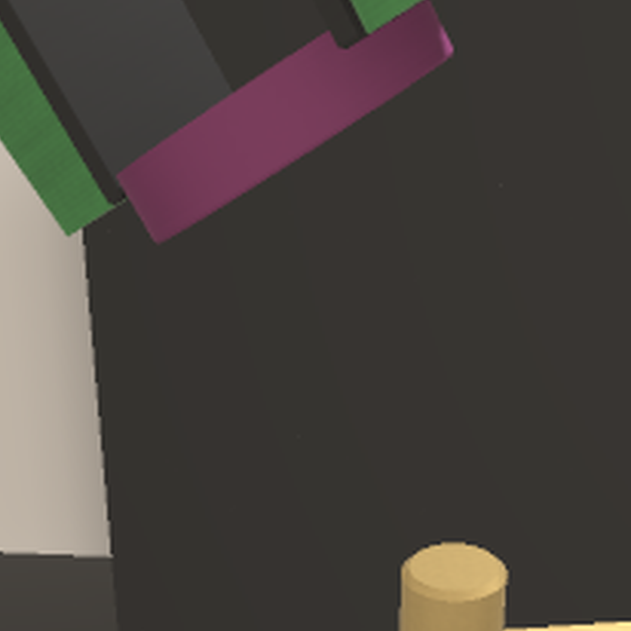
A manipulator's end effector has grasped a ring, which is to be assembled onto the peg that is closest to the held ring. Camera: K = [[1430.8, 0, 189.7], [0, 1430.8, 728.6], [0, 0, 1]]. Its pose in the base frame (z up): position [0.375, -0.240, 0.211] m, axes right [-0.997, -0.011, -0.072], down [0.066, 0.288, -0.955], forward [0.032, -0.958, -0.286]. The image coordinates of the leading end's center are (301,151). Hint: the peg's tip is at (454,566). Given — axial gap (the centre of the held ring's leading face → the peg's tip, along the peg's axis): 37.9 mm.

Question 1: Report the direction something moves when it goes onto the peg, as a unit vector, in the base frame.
[0.00, -0.36, -0.93]
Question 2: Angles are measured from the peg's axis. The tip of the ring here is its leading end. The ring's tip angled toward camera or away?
toward
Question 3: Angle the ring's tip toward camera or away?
away
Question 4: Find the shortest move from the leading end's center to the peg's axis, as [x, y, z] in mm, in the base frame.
[-13.4, 8.2, -3.2]
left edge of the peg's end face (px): (409,566)
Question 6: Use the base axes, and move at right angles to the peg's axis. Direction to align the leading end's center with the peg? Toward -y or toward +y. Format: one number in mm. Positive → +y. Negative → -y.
8.2
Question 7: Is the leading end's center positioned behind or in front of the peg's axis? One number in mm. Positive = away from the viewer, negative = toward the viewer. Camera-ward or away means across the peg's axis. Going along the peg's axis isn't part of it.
7.0
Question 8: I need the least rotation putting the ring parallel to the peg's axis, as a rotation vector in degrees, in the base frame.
[-15, -26, 10]
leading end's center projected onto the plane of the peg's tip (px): (309,531)
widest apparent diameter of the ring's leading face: 355 px
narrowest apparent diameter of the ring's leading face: 9 px
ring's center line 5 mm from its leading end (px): (272,97)
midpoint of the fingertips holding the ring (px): (287,90)
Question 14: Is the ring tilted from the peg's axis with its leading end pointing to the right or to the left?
right
